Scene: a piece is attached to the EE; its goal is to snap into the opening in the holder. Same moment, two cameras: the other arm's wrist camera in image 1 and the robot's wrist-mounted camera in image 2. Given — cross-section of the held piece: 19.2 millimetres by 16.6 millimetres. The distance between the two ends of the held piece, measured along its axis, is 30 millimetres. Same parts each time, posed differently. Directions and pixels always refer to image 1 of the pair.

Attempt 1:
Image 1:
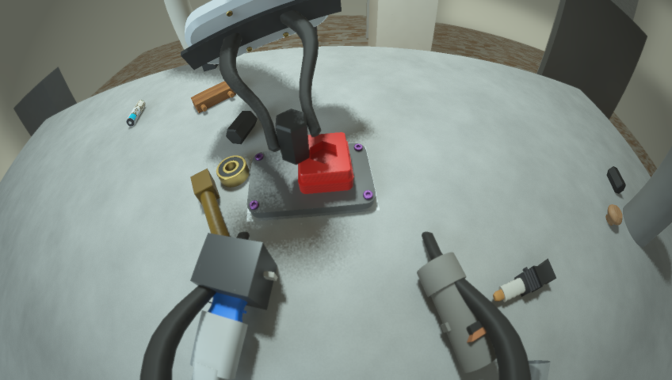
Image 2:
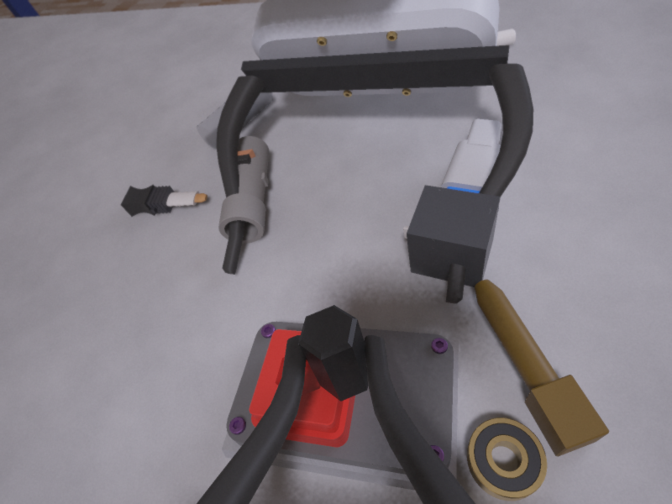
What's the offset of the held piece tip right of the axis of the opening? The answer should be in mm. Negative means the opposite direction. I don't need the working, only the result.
-17.1
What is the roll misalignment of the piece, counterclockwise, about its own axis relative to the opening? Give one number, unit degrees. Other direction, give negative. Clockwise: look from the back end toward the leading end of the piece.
0
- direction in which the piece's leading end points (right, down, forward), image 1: [-0.03, 0.52, 0.86]

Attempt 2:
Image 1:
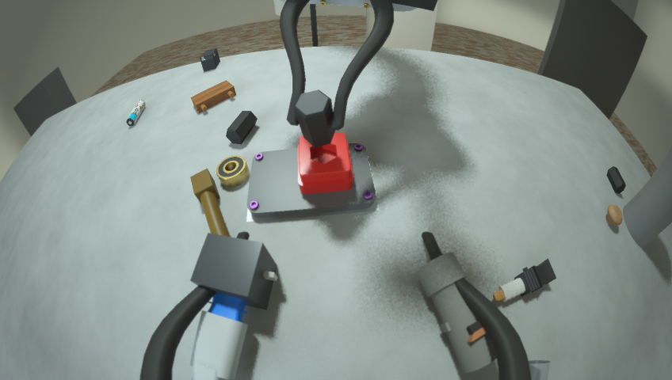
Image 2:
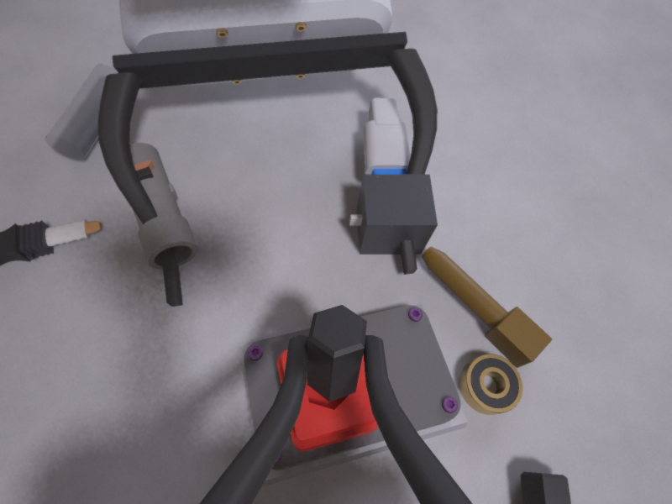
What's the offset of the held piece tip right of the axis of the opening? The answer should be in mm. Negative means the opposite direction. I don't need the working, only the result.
-1.2
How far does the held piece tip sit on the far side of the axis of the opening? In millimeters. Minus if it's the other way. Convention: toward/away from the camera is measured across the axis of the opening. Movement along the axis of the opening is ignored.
1.4
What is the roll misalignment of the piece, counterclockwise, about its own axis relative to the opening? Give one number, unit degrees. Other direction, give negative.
-23
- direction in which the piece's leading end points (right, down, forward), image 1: [0.08, 0.35, 0.93]
